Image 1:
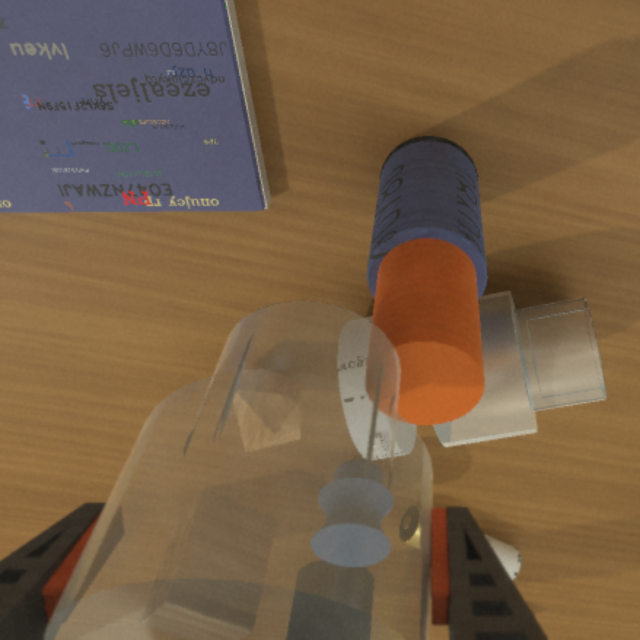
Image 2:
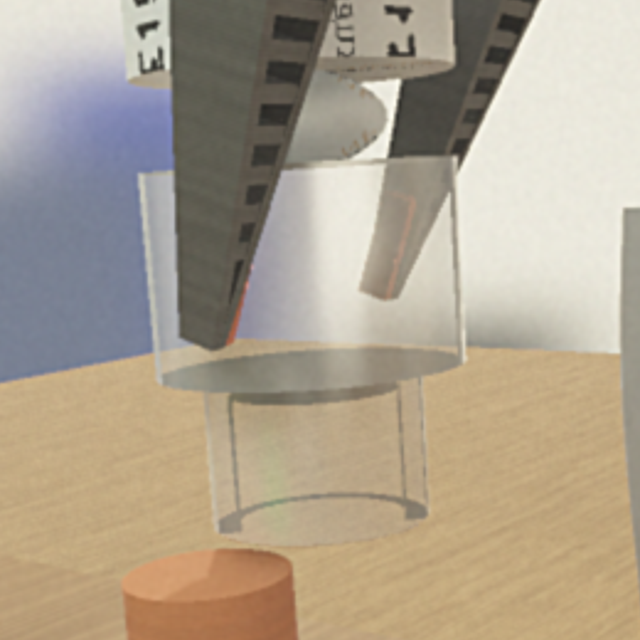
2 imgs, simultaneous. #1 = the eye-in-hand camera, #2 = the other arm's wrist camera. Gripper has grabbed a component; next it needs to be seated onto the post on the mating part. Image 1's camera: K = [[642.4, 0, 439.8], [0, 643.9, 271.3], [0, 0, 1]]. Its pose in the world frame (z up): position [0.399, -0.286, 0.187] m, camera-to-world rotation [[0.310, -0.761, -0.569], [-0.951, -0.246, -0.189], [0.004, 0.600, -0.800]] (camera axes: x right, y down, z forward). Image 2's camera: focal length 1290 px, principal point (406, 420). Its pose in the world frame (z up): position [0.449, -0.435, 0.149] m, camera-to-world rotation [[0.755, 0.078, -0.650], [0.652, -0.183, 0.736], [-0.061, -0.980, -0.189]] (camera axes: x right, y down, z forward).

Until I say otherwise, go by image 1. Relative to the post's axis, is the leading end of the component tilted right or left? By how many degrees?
Right, 1°
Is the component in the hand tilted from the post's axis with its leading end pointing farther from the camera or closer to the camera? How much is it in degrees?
0°
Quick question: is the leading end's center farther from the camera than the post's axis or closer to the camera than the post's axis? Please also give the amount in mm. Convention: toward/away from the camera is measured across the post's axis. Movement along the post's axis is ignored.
Closer, 5 mm
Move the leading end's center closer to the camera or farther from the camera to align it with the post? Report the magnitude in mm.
Farther, 5 mm
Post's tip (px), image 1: (424, 385)
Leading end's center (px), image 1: (313, 367)
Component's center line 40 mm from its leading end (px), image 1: (269, 554)
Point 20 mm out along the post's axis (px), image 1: (423, 463)
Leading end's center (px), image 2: (322, 517)
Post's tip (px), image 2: (207, 573)
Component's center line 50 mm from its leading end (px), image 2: (301, 209)
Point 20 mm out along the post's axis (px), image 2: (195, 444)
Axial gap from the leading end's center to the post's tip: 3 mm
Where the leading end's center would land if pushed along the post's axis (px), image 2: (323, 535)
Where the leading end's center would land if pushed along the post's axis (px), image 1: (315, 357)
